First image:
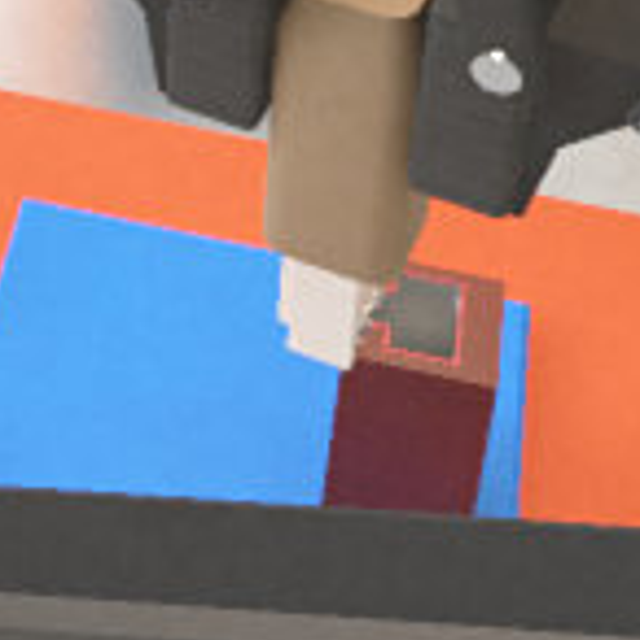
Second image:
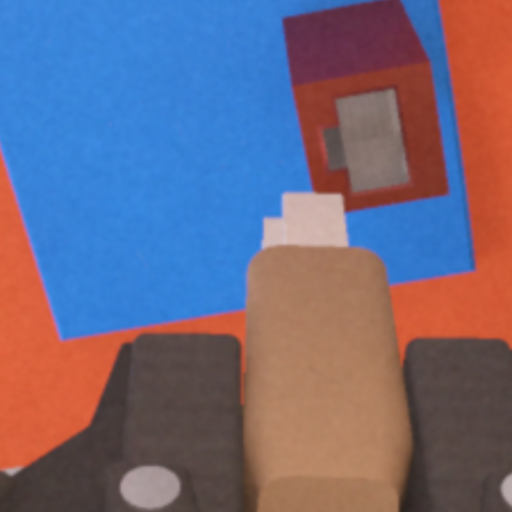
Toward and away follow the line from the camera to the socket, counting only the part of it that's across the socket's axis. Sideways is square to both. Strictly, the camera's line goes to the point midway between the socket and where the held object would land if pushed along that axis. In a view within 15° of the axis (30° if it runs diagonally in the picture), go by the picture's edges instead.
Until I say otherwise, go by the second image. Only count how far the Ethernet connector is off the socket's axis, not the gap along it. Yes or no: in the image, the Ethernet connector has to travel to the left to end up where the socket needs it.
No

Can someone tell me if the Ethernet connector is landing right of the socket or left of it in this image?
It's landing left of it.

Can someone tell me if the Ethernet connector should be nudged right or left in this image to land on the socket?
It should be nudged right.

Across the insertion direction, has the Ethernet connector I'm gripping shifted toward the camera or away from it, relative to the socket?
It has shifted away from the camera.

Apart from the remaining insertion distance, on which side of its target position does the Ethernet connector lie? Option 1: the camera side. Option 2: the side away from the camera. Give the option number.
2

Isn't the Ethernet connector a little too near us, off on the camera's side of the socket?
No

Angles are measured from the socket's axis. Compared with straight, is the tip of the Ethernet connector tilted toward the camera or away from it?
The tip is tilted 2° toward the camera.

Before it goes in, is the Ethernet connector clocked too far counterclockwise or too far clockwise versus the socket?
clockwise

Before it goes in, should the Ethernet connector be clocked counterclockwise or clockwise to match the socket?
counterclockwise
